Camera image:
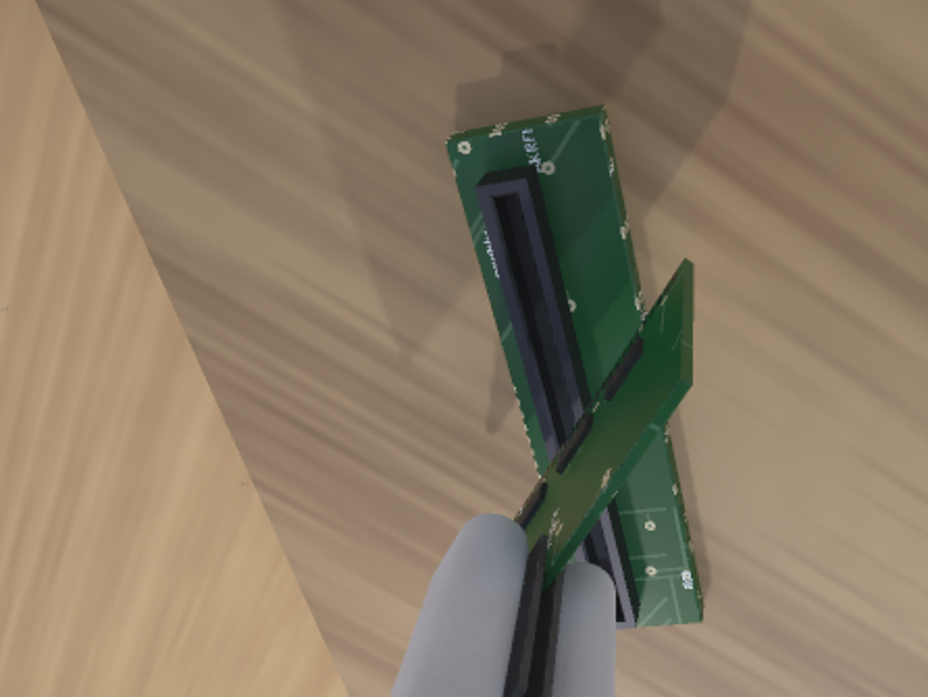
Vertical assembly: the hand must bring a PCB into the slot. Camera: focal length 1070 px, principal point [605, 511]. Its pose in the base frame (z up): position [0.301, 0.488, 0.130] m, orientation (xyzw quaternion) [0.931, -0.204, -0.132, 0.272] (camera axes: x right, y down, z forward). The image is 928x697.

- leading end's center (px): [557, 461]
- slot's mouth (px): [565, 434]
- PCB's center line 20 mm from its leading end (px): [541, 524]
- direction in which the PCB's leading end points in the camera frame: [0.07, -0.51, 0.86]
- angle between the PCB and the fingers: 8.5°
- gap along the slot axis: 6.1 mm
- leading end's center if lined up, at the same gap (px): [559, 453]

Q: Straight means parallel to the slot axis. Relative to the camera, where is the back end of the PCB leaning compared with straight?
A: Toward the camera

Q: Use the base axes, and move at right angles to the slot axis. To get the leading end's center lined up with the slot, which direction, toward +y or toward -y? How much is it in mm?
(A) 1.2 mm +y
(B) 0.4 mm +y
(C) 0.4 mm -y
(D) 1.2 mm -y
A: A

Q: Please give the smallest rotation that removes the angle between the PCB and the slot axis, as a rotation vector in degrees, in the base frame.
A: [2, -5, 0]

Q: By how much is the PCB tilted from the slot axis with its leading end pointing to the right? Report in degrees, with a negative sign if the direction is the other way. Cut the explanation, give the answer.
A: -2.3

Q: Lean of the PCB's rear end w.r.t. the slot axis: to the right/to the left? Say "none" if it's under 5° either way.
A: none

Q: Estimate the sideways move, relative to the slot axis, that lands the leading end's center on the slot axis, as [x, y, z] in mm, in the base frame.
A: [1.0, 1.2, 0.0]

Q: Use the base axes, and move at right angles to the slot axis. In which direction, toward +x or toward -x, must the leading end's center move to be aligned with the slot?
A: +x

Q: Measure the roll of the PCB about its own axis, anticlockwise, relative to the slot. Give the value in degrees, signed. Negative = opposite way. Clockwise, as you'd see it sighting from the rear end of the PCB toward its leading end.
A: -42.1

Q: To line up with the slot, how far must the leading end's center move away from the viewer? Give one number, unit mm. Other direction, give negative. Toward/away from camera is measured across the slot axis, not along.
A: -1.5

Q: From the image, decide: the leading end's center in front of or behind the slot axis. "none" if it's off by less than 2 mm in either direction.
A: none
